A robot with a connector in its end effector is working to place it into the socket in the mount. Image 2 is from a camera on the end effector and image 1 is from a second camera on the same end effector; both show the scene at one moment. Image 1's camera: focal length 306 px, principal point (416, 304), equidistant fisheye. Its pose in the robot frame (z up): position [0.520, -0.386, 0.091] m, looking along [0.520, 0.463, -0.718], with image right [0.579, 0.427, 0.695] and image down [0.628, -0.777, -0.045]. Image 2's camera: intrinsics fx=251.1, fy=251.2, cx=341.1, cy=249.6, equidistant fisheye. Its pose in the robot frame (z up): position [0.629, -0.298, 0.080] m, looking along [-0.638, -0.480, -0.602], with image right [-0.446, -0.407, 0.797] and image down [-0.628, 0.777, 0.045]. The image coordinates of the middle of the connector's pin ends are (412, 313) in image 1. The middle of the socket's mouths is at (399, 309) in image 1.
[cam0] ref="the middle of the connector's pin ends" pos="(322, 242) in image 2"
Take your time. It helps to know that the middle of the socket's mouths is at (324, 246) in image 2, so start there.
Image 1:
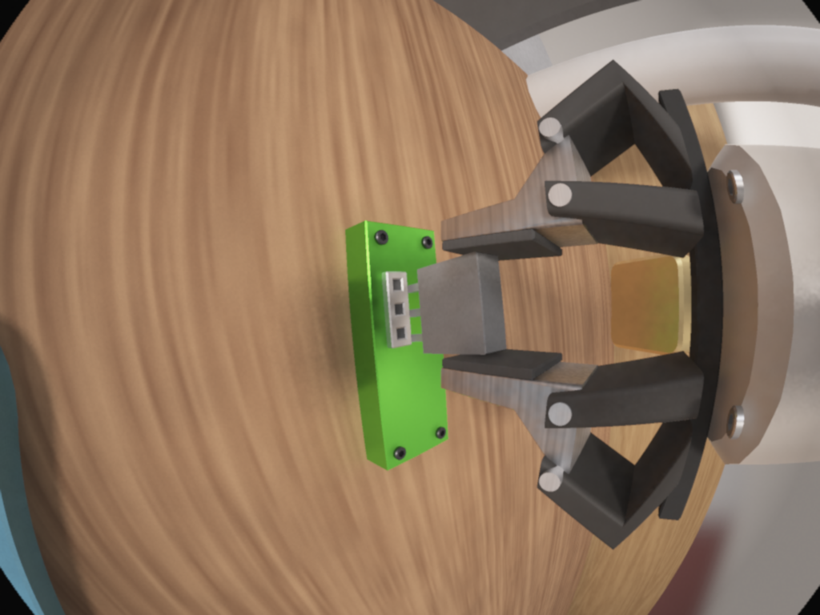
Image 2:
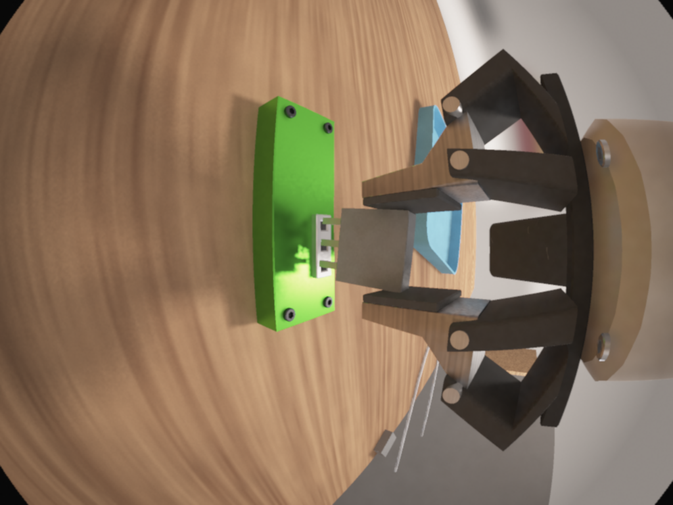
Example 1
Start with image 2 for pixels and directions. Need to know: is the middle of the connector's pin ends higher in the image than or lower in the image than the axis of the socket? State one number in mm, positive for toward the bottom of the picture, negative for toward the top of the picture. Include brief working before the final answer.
Tip at (322, 242), socket at (324, 246)
Gap along the axis ≈ 2.1 mm
Pushed straight in, it lands at (318, 242)
Its miss has a component of 3.9 px toward the top of the picture
Scale that way ≈ 2.59 px/mm
Offset = 3.9 / 2.59 = 1.5 mm
So: -1.5
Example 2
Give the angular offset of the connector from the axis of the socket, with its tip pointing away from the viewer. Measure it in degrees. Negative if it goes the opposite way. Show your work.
Tip at (322, 242)
30 mm back along its center line: (399, 250)
If it were straight, that would be at (396, 244)
The difference has a component of 4.1 px away from the viewer
At about 1.3 px/mm, that's 4.1 / 1.3 = 3.2 mm
Its back end leans asin(3.2 / 30) = 6° that way, so its tip points toward the viewer
So: -6
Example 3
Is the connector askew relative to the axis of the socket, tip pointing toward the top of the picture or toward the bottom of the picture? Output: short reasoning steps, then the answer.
Tip at (322, 242)
30 mm back along its center line: (399, 250)
If it were straight, that would be at (396, 244)
The difference has a component of 5.8 px toward the bottom of the picture
At about 3.19 px/mm, that's 5.8 / 3.19 = 1.8 mm
Its back end leans asin(1.8 / 30) = 3° that way, so its tip points toward the top of the picture
So: up
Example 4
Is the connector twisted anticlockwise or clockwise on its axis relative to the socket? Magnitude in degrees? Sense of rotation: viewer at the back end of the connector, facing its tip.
3° clockwise
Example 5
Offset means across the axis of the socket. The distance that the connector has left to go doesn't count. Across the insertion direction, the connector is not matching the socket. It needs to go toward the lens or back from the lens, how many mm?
Back from the lens, 3.5 mm.
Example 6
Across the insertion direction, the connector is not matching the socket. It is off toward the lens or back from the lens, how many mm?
Toward the lens, 3.5 mm.
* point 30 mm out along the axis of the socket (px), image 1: (476, 305)
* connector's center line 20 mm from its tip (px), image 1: (455, 307)
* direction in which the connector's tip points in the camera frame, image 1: [-0.61, 0.11, 0.78]
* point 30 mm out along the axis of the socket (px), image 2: (394, 249)
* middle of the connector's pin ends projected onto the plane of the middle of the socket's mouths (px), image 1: (407, 313)
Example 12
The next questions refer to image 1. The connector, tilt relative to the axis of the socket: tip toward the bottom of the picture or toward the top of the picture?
down
